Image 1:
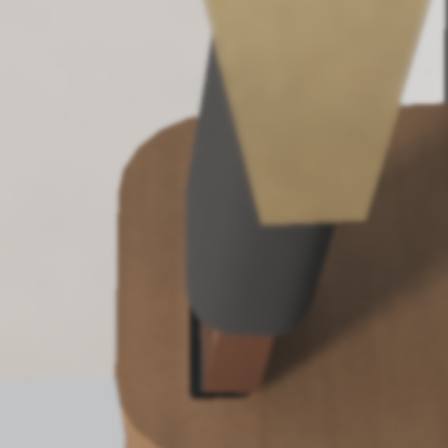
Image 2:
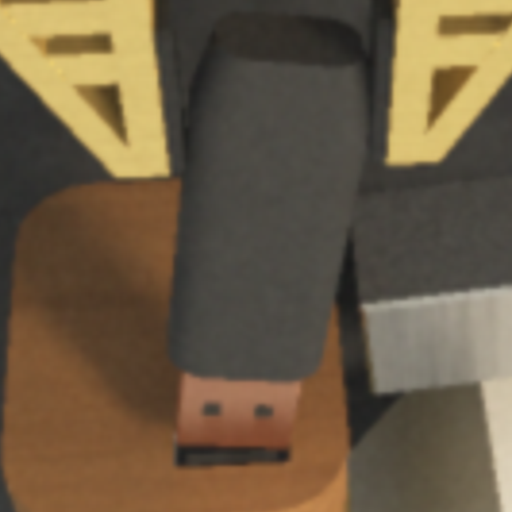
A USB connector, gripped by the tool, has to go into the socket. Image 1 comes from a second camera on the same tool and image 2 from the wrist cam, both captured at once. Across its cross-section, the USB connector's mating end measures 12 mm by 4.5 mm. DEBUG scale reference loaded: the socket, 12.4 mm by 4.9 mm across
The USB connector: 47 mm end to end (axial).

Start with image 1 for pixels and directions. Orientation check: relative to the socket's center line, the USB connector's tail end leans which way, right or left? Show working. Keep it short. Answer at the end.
Tip at (229, 326)
10 mm back along its center line: (244, 262)
If it were straight, that would be at (223, 245)
The difference has a component of 19.7 px right
At about 13.22 px/mm, that's 19.7 / 13.22 = 1.5 mm
Its tail end leans asin(1.5 / 10) = 9° that way, so its tip points left
=> right
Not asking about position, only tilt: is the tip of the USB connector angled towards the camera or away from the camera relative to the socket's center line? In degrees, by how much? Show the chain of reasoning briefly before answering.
If it were straight, the USB connector would be seen about 38° from end-on
It's seen about 29° from end-on
Its tail end leans 38 - 29 = 9° towards the camera, so its tip points away from the camera
=> 9° away
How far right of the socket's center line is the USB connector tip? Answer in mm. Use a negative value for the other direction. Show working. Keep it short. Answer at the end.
Tip at (229, 326), socket at (218, 336)
Gap along the axis ≈ 1.3 mm
Pushed straight in, it lands at (230, 336)
Its miss has a component of 11.7 px right
Scale that way ≈ 12.38 px/mm
Offset = 11.7 / 12.38 = 0.9 mm
=> 0.9
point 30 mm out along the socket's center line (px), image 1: (194, 66)
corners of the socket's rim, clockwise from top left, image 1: (188, 277), (247, 275), (250, 397), (189, 400)
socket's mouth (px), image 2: (231, 446)
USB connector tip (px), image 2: (231, 432)
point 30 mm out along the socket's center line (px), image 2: (216, 260)
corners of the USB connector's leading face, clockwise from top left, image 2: (174, 414), (286, 418), (289, 450), (175, 445)
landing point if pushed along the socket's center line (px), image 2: (232, 438)
